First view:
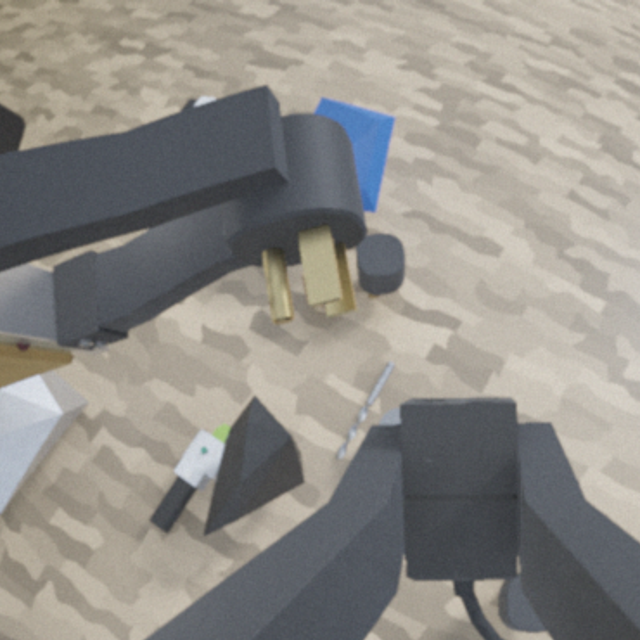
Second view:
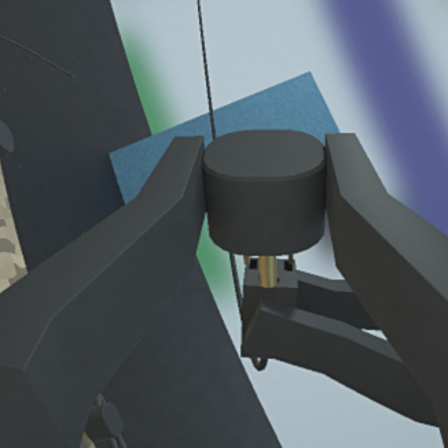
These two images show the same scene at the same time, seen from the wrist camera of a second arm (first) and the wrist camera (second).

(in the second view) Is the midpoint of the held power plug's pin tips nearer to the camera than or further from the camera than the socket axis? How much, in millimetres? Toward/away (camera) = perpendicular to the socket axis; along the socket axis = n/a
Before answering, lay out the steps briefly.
The second view: leading end at (268, 269), socket at (270, 271)
The first view: leading end at (310, 315), socket at (460, 400)
Let g be the gap along the axis, d the offset away from the second view's camera, and s the offset to the right in the second view
s ≈ -0.6 mm
In the second view it looks 0.5 mm out along the axis: 0.87 g + 0.49 d = 0.5
In the first view it looks -29.6 mm across the axis (right is positive): 1.0 d - 0.06 s = -29.6
Solving: g = 17.3 mm, d = -29.6 mm
So: Nearer, 29.6 mm

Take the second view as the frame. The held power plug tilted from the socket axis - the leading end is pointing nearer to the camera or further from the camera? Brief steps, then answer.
If it were straight, the held power plug would be seen about 61° from end-on
It's seen about 50° from end-on
Its back end leans 61 - 50 = 11° nearer to the camera, so its leading end points further from the camera
So: Further

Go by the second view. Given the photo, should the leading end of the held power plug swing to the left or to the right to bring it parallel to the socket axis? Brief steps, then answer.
Leading end at (268, 269)
30 mm back along its center line: (265, 178)
If it were straight, that would be at (274, 169)
The difference has a component of 8.9 px to the left
At about 3.91 px/mm, that's 8.9 / 3.91 = 2.3 mm
Its back end leans asin(2.3 / 30) = 4° that way, so its leading end points to the right
So: Left
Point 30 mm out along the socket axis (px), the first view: (457, 245)
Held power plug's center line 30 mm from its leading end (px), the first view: (290, 181)
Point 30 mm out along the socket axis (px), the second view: (275, 193)
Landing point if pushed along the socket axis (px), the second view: (265, 318)
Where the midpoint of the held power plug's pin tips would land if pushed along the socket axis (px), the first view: (312, 402)

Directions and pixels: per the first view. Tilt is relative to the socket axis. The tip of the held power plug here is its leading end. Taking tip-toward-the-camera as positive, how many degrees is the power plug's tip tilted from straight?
6 degrees
